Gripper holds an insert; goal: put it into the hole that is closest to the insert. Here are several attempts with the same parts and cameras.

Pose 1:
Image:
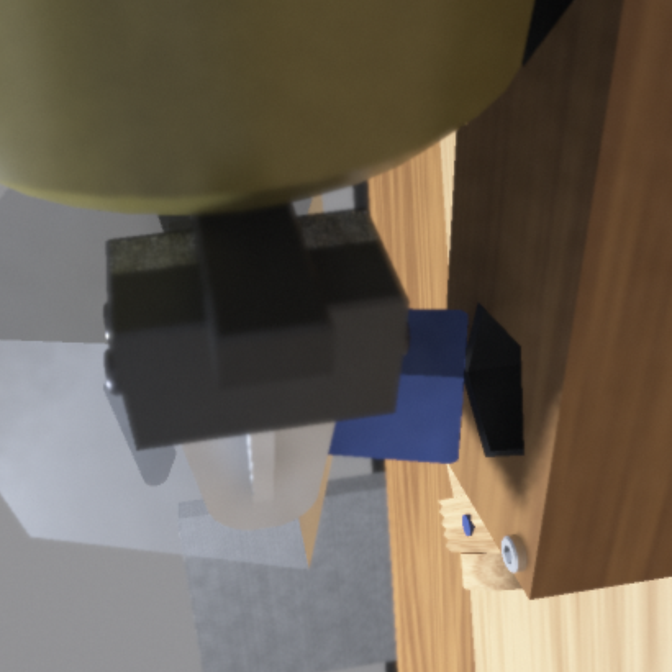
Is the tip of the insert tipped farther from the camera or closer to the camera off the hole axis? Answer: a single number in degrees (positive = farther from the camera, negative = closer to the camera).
-19

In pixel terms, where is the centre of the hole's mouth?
[492, 386]

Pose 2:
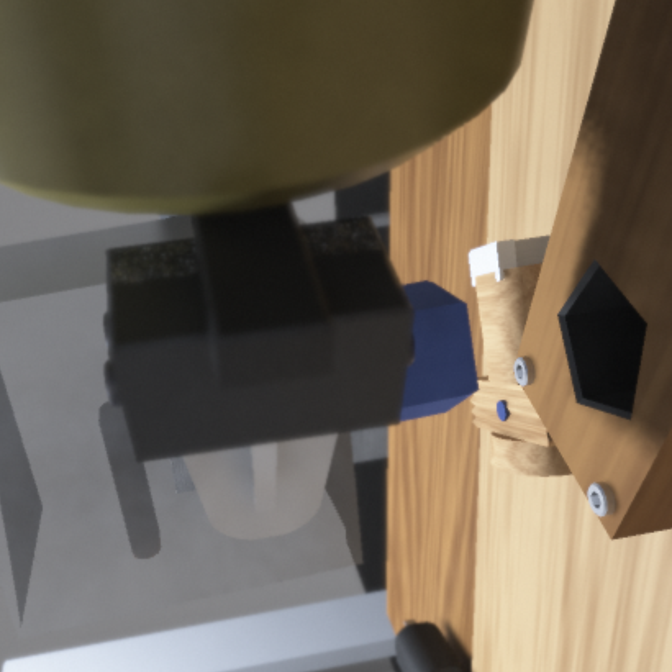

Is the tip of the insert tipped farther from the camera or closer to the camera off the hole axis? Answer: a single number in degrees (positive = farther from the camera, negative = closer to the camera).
1

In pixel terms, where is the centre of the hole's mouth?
[598, 344]

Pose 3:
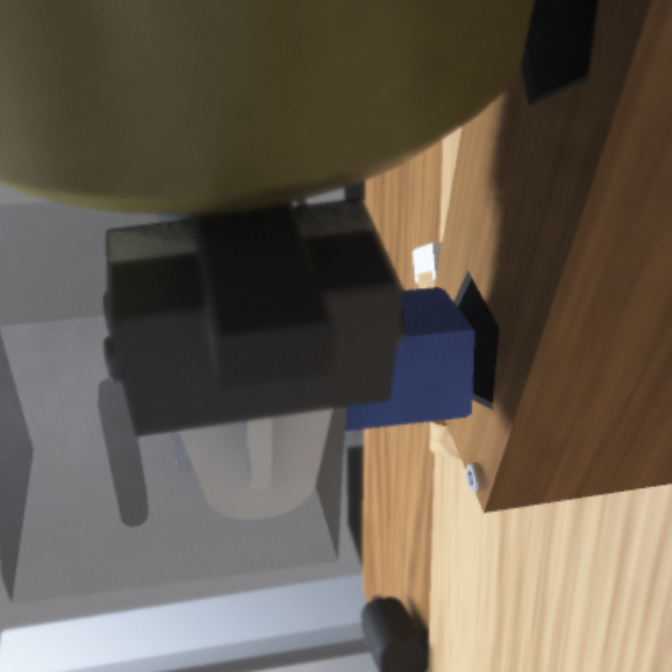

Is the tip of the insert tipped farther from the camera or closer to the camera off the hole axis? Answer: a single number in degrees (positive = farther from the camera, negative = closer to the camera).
2

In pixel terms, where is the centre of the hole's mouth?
[472, 344]

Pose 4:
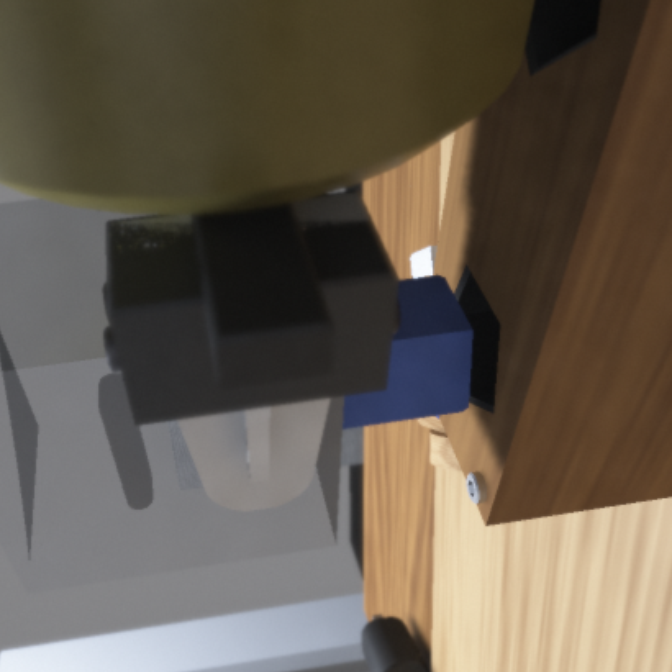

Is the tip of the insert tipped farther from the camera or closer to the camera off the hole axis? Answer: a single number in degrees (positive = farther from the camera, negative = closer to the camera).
0

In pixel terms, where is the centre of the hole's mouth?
[471, 343]

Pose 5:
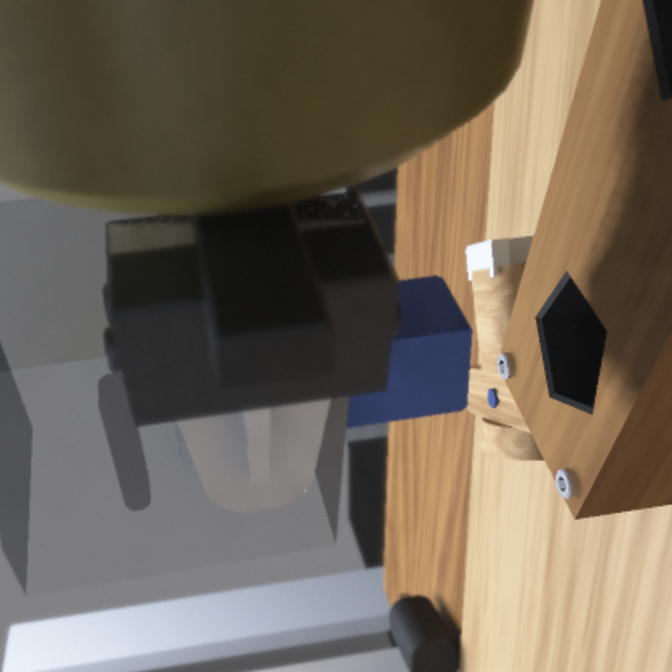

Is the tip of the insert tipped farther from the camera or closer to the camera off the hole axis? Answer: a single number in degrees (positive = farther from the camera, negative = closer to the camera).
2

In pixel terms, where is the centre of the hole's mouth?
[568, 346]

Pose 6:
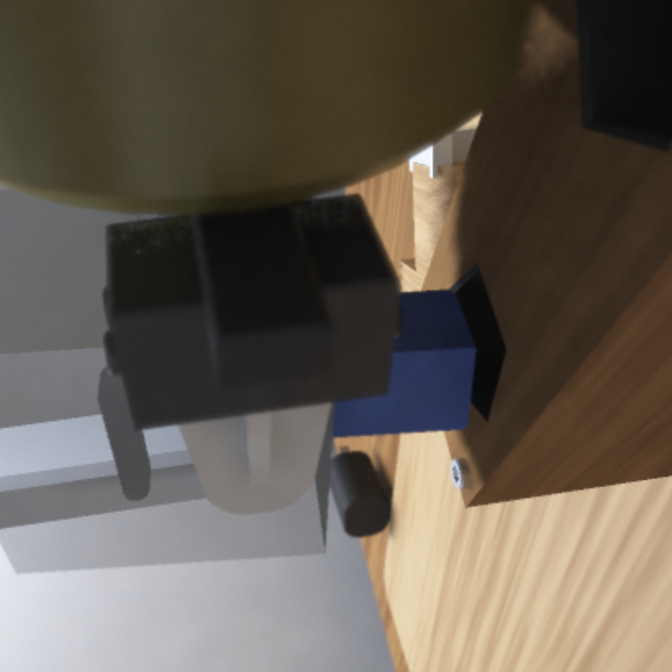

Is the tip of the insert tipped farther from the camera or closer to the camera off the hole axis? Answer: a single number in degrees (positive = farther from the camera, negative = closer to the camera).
-3

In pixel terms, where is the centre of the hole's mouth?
[472, 341]

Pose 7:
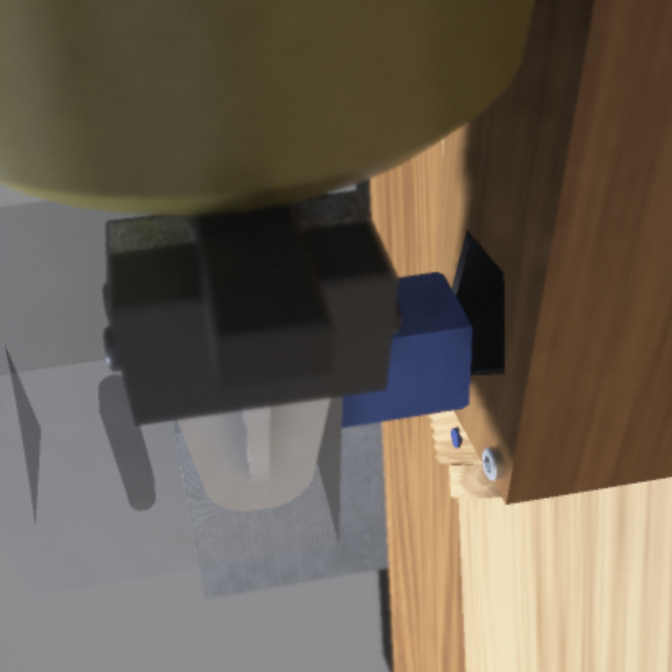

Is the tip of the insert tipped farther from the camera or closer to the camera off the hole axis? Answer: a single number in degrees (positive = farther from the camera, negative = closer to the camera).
0

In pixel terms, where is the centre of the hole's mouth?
[477, 310]

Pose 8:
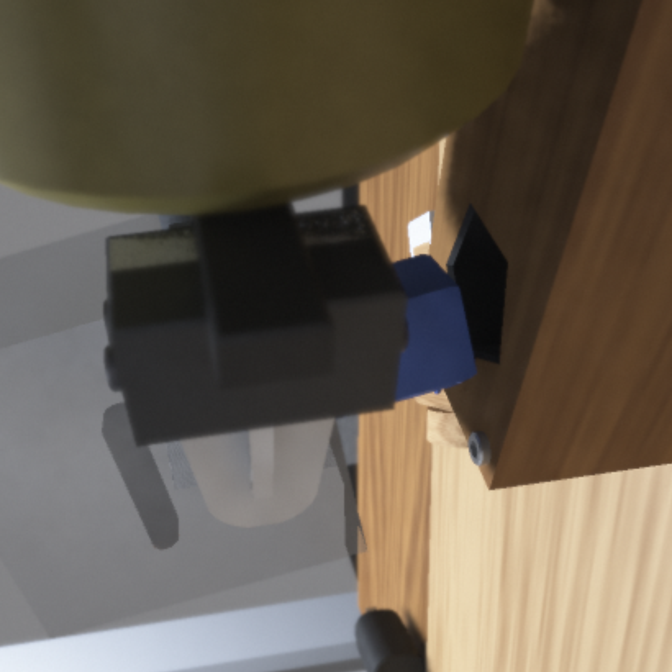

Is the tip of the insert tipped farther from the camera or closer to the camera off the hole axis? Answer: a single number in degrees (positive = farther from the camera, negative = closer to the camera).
-5

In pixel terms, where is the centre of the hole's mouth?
[475, 290]
